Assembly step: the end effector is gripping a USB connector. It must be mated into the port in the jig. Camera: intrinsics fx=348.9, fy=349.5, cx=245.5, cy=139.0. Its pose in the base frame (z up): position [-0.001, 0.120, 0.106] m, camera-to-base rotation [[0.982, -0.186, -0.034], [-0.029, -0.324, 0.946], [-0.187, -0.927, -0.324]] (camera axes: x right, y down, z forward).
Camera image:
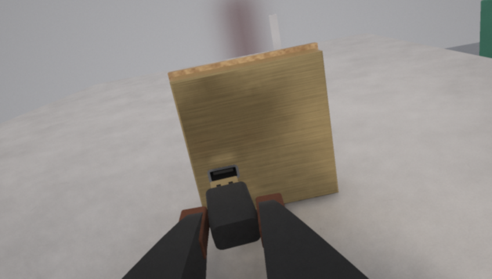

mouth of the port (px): (223, 174)
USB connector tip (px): (224, 183)
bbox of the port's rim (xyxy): [209, 166, 237, 181]
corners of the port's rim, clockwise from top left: (209, 172), (235, 166), (237, 176), (211, 181)
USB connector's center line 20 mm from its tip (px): (229, 204)
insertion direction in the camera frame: [-0.08, -0.31, 0.95]
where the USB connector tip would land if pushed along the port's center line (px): (223, 174)
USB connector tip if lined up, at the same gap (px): (224, 183)
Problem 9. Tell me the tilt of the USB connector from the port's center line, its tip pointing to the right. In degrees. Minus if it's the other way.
-4.6
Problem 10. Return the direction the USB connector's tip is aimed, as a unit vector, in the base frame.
[-0.14, 0.99, 0.00]
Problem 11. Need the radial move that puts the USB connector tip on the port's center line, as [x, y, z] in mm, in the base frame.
[-0.1, 0.0, 0.1]
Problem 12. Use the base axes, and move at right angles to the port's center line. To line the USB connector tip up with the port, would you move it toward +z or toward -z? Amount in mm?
0.1 mm +z
